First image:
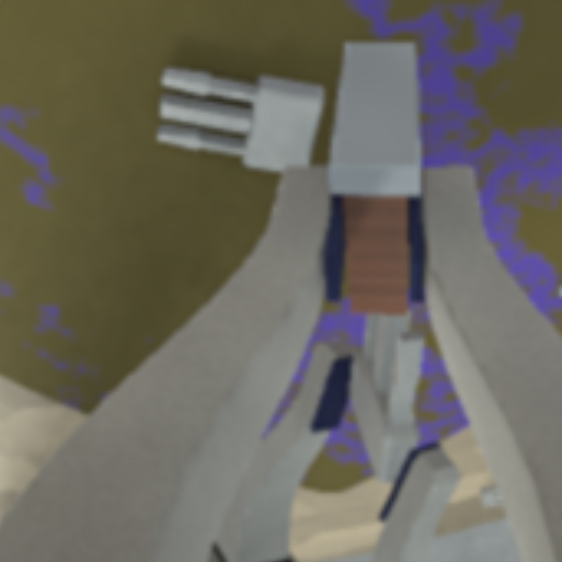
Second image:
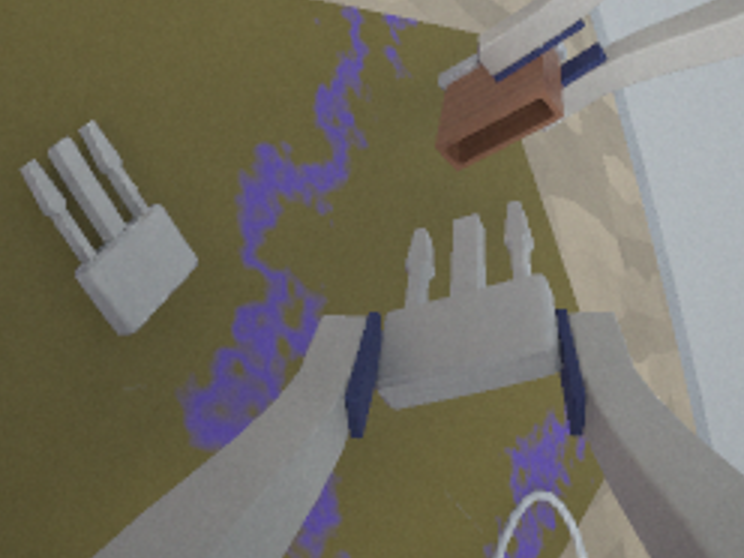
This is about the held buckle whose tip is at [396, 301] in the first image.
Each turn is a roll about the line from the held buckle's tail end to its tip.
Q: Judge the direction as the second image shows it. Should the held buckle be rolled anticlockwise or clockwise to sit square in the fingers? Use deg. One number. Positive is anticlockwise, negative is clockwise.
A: -18
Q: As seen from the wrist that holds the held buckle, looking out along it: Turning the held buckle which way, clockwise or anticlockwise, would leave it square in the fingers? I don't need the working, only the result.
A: Clockwise
